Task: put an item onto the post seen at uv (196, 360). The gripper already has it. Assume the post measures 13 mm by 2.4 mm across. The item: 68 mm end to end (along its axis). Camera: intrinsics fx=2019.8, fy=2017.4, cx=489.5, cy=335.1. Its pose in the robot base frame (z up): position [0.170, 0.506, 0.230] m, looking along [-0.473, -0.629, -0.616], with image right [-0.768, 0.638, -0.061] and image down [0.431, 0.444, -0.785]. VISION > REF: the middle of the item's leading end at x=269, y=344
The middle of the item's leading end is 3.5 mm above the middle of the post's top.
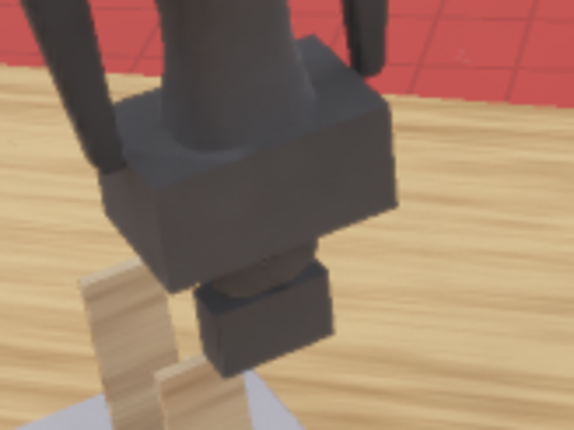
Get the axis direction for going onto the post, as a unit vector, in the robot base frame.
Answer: [0.00, 0.00, -1.00]

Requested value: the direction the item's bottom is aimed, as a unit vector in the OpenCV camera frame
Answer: [0.03, 0.76, 0.64]

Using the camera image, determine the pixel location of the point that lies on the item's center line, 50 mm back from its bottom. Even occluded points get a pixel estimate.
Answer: x=229, y=51

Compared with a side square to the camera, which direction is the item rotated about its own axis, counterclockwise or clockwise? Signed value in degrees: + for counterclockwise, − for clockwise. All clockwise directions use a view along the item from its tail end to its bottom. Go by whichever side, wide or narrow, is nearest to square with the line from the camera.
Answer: 22

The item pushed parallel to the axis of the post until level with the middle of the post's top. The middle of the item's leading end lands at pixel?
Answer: x=272, y=362

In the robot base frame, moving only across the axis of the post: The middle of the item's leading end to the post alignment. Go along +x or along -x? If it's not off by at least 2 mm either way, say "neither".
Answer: +x

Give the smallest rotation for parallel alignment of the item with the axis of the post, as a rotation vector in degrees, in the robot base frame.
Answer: [3, 0, 0]

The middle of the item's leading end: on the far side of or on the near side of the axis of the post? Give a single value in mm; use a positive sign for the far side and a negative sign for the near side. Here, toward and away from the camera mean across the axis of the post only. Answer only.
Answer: -3.7

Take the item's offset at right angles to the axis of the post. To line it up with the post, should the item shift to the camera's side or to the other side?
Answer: the other side

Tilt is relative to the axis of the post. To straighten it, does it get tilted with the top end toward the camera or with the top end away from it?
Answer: Top away

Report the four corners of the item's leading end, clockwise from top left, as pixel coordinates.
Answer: x=201, y=353, x=312, y=308, x=337, y=335, x=224, y=382

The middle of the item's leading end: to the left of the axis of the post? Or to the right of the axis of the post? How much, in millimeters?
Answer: right, 10.9 mm

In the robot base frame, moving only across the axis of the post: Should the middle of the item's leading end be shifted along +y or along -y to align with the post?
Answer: -y

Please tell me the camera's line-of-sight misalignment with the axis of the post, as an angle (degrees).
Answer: 52 degrees

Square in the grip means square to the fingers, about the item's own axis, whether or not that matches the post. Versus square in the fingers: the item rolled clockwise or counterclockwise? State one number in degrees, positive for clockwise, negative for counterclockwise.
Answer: 0

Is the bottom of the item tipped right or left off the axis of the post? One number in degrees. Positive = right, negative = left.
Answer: -1

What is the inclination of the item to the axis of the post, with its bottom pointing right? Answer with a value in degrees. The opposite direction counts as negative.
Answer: -1
